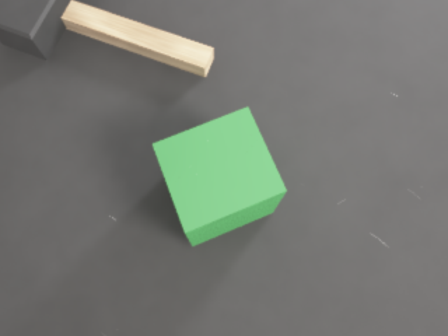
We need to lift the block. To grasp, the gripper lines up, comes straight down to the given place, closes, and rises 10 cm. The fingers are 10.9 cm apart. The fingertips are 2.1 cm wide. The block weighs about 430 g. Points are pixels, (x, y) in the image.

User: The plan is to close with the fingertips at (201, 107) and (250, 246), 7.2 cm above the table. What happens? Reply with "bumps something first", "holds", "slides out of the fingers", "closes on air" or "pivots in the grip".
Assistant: holds
